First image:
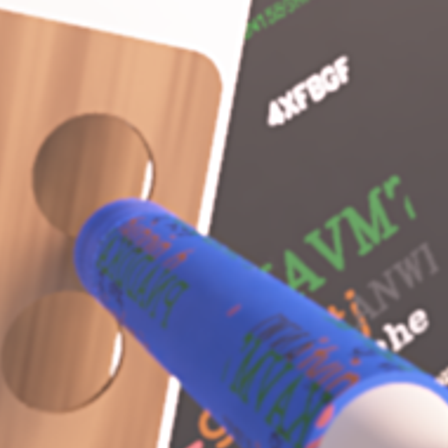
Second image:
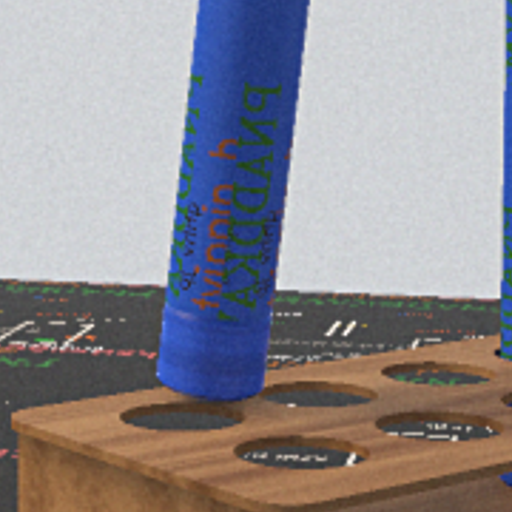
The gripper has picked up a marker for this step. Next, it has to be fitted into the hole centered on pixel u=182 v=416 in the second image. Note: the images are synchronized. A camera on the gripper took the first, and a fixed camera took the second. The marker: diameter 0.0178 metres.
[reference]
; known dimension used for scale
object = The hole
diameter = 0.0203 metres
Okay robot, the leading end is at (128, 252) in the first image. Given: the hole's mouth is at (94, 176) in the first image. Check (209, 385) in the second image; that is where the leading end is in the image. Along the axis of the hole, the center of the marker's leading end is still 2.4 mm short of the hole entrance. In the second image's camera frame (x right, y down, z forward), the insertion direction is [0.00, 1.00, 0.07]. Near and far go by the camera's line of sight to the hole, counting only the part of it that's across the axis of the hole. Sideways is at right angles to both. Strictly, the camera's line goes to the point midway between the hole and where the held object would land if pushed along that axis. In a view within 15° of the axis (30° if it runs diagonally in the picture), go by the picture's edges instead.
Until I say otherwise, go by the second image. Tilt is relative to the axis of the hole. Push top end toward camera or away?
away
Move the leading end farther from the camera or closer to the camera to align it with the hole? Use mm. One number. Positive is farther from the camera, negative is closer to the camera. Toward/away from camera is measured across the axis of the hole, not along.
-12.1
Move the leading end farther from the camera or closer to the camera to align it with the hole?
closer
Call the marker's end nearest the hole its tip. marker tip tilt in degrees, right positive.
-6
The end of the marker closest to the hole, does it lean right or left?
It leans left.
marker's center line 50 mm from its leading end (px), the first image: (227, 331)
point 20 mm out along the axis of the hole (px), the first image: (145, 197)
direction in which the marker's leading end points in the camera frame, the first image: [-0.43, -0.21, 0.88]
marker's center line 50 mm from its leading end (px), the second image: (243, 89)
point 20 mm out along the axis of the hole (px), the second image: (182, 292)
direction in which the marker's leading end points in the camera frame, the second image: [-0.11, 0.98, 0.16]
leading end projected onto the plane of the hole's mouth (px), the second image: (209, 400)
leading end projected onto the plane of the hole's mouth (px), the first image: (122, 249)
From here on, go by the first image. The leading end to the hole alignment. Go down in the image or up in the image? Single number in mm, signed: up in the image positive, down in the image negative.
8.6
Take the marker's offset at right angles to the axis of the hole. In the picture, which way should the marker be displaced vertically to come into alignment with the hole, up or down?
Up
